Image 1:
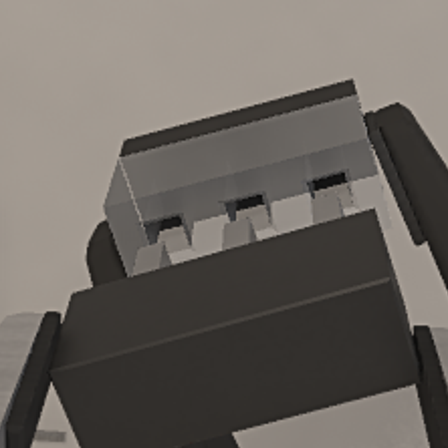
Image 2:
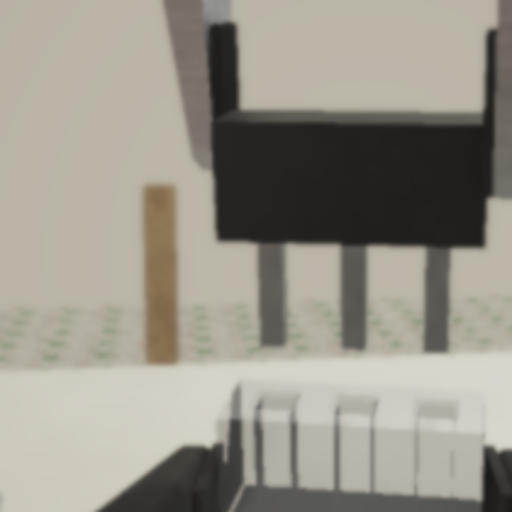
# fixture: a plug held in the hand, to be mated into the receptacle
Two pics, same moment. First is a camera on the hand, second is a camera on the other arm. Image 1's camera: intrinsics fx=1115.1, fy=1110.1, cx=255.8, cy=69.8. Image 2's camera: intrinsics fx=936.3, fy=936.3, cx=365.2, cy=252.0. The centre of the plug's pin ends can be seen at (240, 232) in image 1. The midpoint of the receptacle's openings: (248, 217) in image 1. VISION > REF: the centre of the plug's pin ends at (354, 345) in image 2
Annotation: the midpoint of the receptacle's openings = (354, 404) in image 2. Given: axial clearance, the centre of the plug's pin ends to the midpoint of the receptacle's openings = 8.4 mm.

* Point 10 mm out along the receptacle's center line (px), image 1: (247, 250)
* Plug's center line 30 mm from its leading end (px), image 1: (236, 357)
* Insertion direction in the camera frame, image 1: [0.00, -0.31, 0.95]
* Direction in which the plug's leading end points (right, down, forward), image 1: [0.00, -0.31, 0.95]
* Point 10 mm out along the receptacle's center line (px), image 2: (354, 341)
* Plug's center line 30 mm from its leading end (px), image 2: (353, 143)
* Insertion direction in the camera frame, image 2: [0.00, 0.96, 0.27]
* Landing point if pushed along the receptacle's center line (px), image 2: (354, 398)
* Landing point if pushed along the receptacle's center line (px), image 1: (242, 205)
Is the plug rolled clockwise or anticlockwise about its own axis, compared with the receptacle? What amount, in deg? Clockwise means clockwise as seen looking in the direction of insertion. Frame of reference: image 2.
Anticlockwise, 1°
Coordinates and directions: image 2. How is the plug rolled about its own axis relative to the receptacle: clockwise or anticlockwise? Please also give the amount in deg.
Anticlockwise, 1°
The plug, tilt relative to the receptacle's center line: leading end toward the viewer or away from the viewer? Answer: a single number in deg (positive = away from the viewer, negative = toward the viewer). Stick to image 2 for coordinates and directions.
0
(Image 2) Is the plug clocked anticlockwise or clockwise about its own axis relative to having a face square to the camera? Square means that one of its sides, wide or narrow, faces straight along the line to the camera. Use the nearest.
Clockwise
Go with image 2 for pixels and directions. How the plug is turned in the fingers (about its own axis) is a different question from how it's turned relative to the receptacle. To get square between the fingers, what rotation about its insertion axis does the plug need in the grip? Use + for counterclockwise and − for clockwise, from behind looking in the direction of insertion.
-20°
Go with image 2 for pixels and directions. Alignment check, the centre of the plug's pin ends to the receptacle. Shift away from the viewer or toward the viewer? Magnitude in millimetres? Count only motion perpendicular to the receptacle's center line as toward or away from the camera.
Toward, 2.1 mm
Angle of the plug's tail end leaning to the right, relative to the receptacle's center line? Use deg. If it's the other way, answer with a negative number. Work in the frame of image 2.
0
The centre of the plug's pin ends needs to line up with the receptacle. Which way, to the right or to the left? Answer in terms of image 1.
Right
